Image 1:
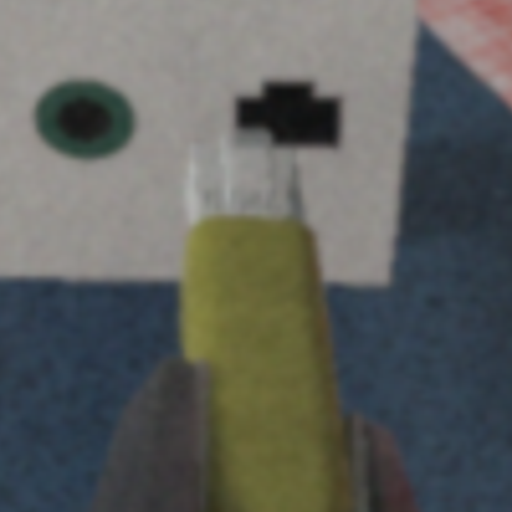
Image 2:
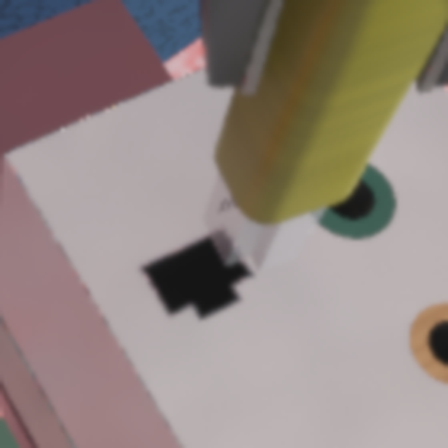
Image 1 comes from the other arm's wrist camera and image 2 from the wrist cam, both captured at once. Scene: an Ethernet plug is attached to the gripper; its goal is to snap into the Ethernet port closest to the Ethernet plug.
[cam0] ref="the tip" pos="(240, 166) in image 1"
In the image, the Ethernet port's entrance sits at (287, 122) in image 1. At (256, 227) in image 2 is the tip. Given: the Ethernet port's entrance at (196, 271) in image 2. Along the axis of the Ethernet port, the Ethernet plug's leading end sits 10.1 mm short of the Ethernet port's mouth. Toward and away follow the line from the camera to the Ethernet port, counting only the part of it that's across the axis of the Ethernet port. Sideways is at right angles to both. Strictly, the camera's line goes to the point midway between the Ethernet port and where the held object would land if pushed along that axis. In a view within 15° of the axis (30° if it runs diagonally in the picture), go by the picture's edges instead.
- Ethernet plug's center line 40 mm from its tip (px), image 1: (262, 434)
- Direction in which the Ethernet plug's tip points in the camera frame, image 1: [0.01, -0.65, 0.76]
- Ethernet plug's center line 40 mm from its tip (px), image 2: (339, 39)
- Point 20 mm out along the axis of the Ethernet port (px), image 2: (230, 196)
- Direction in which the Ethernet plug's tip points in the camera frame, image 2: [0.00, 0.37, 0.93]
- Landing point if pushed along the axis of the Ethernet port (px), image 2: (238, 263)
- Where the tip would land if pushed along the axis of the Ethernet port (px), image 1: (241, 112)
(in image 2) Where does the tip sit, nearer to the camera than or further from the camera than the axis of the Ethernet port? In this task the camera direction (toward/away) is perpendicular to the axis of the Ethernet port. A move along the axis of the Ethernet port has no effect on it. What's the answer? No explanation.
Further
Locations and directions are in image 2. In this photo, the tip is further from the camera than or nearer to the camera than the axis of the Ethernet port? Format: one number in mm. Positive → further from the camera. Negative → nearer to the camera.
3.6
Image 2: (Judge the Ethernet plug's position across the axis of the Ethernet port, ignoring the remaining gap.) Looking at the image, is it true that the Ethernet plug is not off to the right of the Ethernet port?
No
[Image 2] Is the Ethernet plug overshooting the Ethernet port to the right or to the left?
right
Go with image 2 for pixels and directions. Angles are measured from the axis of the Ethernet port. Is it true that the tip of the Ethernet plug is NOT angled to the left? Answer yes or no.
yes
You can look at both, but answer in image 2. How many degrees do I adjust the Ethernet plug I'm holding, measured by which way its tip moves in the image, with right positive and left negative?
-2°
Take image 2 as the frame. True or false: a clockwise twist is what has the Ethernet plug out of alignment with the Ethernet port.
True
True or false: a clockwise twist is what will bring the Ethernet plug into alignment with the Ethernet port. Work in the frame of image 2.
False
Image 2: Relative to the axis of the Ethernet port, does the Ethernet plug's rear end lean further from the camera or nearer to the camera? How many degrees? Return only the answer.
Nearer, 3°
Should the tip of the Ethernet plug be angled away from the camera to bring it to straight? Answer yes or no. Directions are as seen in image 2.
no
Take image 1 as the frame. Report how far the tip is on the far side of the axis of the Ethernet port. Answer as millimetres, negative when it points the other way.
-1.6
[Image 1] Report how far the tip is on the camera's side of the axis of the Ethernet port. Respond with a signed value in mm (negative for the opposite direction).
1.6
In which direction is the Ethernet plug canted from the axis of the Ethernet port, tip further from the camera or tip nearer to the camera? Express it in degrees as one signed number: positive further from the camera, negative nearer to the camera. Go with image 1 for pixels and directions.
0
